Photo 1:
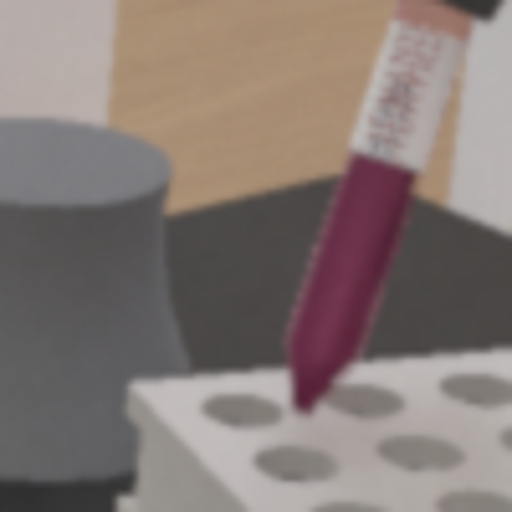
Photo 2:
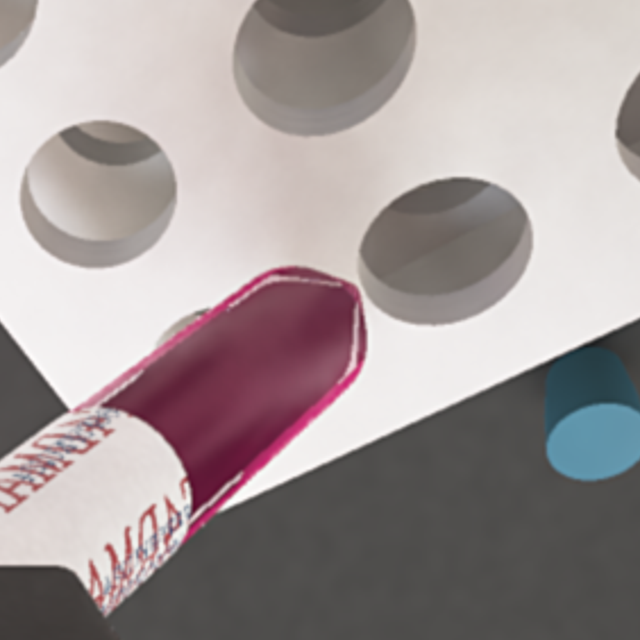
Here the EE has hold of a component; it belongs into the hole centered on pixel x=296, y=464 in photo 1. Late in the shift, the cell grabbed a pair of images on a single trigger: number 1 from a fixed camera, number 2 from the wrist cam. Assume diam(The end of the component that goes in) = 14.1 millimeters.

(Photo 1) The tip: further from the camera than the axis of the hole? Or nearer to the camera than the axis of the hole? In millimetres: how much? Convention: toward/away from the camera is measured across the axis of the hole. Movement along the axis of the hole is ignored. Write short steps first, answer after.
Photo 1: tip at (299, 415), hole at (296, 464)
Photo 2: tip at (344, 298), hole at (443, 254)
Let g be the gap along the axis, d the offset away from photo 1's camera, and s the offset to the right in photo 1
s ≈ -0.4 mm
In photo 1 it looks 9.0 mm out along the axis: 0.91 g + 0.41 d = 9.0
In photo 2 it looks -9.4 mm across the axis (right is positive): -0.99 d + 0.11 s = -9.4
Solving: g = 5.6 mm, d = 9.5 mm
Answer: further, 9.5 mm

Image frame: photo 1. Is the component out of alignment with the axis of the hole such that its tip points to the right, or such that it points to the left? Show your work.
Tip at (299, 415)
50 mm back along its center line: (386, 159)
If it were straight, that would be at (326, 163)
The difference has a component of 60.3 px to the right
At about 5.6 px/mm, that's 60.3 / 5.6 = 10.8 mm
Its back end leans asin(10.8 / 50) = 12° that way, so its tip points to the left
Answer: left

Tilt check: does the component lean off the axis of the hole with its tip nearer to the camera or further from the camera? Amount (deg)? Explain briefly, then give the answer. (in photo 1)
If it were straight, the component would be seen about 67° from end-on
It's seen about 88° from end-on
Its back end leans 88 - 67 = 21° further from the camera, so its tip points nearer to the camera
Answer: nearer, 21 degrees
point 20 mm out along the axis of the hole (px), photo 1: (307, 364)
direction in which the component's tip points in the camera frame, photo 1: [-0.30, 0.95, 0.10]
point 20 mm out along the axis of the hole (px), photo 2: (454, 361)
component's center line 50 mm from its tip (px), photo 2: (105, 494)
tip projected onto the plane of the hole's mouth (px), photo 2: (343, 270)
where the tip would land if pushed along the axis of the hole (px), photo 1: (296, 443)
